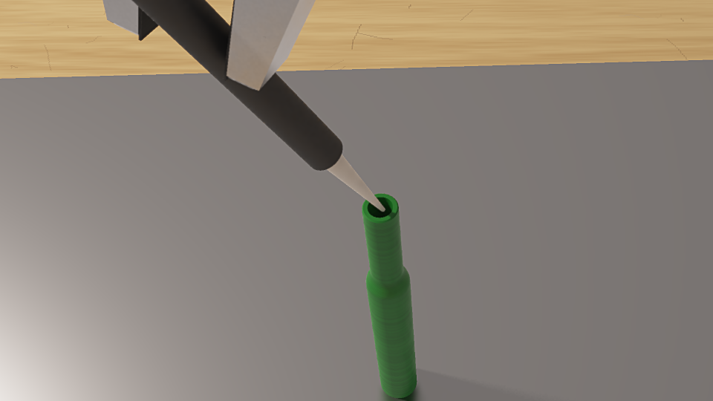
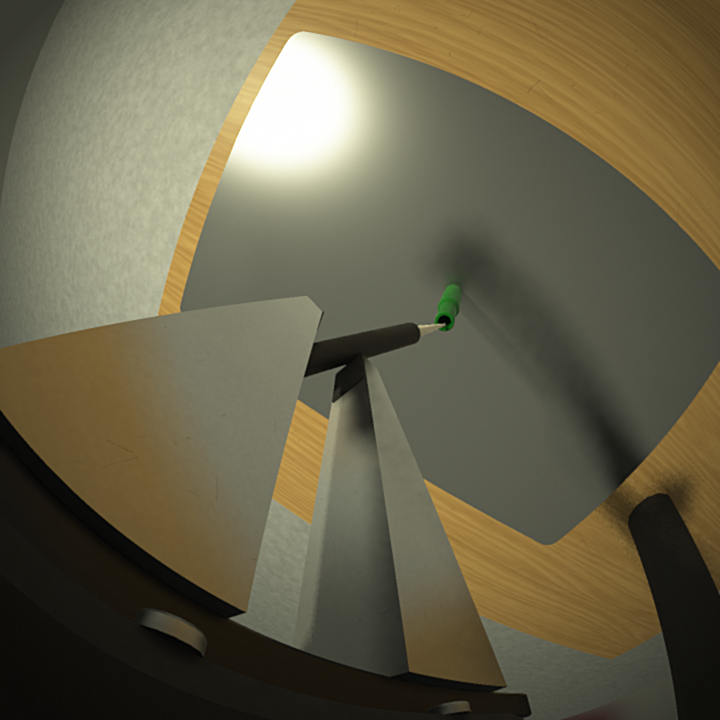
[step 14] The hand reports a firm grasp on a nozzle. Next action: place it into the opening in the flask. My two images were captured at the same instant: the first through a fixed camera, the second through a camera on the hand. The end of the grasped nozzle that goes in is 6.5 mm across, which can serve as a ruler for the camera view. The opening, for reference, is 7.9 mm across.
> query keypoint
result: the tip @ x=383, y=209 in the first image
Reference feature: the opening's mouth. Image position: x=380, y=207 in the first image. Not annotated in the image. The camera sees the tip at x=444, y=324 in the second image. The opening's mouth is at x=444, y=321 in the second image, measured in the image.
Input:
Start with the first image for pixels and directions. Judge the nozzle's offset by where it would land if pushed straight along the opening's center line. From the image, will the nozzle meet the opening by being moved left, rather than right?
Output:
Yes
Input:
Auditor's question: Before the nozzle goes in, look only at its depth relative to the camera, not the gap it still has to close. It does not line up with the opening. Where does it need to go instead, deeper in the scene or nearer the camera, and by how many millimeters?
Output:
Deeper in the scene, 1.4 mm
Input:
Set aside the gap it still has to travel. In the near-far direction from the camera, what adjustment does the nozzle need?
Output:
Move it farther from the camera.
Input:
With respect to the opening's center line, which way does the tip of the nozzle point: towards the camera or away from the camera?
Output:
away
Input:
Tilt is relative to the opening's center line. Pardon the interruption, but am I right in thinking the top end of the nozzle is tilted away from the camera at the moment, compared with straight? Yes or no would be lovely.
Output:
No
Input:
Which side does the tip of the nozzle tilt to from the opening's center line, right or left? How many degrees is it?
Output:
right, 23 deg
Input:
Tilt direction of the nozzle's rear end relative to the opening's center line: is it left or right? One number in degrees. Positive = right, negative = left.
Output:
-23
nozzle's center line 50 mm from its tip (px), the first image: x=299, y=127
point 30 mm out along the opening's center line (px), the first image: x=373, y=143
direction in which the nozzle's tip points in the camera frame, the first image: [0.46, 0.43, 0.77]
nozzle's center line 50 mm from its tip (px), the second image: x=394, y=337
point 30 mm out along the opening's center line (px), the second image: x=440, y=335
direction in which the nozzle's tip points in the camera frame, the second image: [0.65, -0.20, 0.73]
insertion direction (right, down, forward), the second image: [0.30, -0.32, 0.90]
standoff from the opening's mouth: 0.4 mm
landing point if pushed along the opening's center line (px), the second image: x=444, y=324
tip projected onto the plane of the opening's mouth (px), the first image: x=383, y=210
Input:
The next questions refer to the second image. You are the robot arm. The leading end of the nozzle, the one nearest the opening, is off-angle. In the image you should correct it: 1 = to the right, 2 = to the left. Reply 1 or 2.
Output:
2
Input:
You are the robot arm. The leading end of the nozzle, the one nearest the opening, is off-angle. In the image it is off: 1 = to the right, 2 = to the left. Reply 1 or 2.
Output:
1
